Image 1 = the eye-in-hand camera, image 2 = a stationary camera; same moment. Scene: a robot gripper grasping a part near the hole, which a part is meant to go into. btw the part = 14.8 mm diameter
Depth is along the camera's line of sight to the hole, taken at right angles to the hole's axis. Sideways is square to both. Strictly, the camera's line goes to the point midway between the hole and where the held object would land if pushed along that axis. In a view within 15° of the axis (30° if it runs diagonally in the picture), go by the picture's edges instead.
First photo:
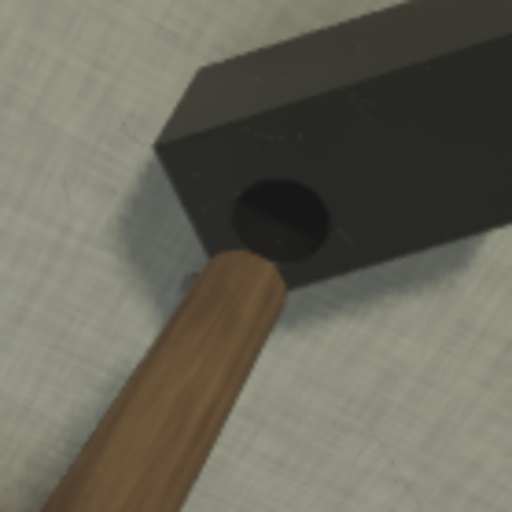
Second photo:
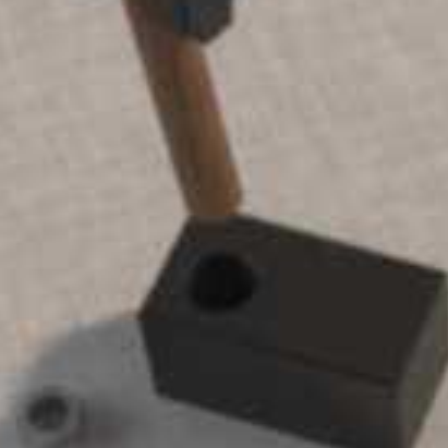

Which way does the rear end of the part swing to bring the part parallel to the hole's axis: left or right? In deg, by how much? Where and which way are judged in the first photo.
7 deg right
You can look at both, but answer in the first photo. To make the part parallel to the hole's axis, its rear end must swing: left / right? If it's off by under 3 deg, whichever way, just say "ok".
right
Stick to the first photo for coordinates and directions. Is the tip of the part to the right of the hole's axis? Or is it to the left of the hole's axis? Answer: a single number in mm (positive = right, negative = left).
-2.8
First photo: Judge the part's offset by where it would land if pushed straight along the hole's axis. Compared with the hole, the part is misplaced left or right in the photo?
Left
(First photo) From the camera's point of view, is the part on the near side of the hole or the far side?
The near side.
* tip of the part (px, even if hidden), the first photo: (244, 287)
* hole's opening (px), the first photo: (281, 223)
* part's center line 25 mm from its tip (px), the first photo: (191, 377)
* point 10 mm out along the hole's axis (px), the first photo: (273, 250)
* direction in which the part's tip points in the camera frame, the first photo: [0.08, -0.38, 0.92]
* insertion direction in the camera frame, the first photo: [-0.04, -0.40, 0.91]
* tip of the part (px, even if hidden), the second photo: (215, 202)
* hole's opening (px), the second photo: (220, 281)
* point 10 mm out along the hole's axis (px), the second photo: (216, 259)
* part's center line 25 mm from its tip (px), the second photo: (195, 136)
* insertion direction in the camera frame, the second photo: [-0.03, 0.60, 0.80]
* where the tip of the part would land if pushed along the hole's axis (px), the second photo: (226, 267)
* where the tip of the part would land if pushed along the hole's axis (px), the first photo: (271, 204)
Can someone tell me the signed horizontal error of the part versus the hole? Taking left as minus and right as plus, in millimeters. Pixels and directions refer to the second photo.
+2.2 mm
